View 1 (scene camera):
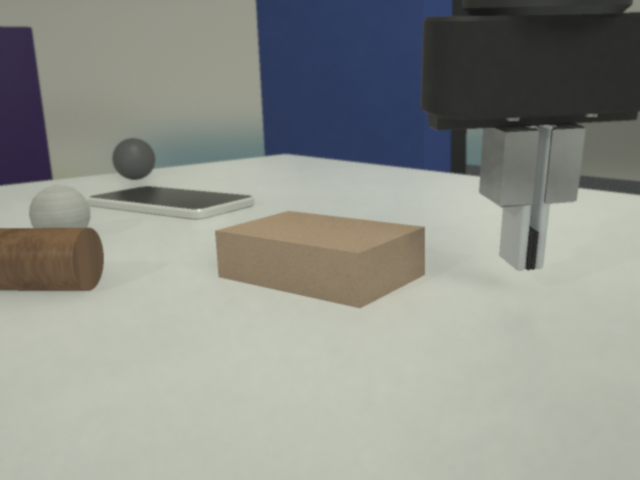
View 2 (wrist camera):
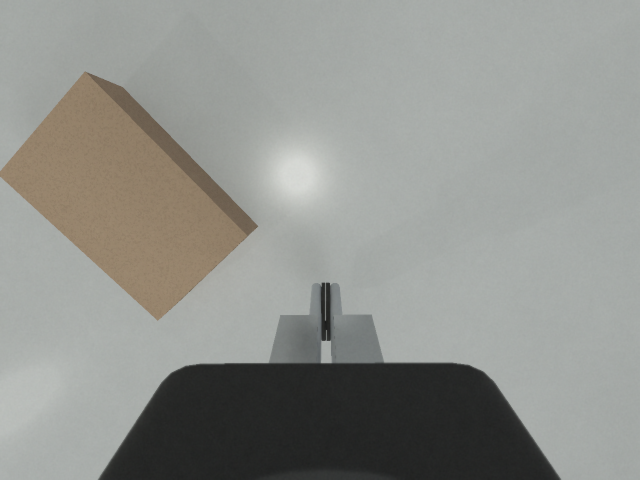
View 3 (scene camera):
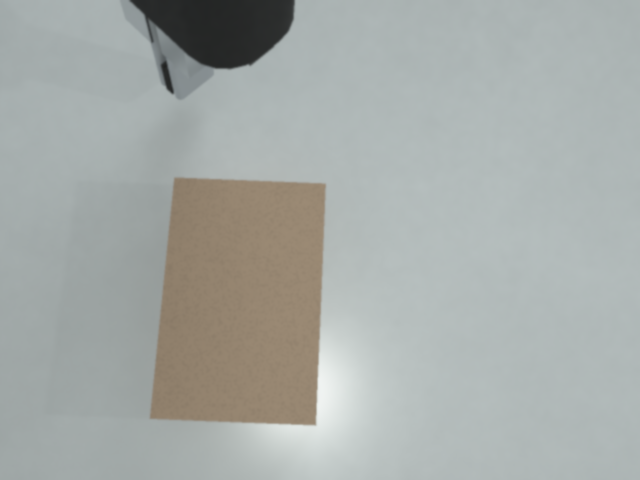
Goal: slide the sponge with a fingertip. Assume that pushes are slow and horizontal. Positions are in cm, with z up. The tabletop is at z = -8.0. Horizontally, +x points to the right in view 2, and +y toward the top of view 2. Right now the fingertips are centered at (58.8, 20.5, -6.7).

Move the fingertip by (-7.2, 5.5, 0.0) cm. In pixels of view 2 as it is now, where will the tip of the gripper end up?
(168, 186)

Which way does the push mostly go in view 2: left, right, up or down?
left

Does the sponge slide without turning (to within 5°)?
No

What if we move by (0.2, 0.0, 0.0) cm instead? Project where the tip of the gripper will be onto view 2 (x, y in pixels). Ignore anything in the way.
(329, 301)

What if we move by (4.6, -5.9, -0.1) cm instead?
(413, 405)
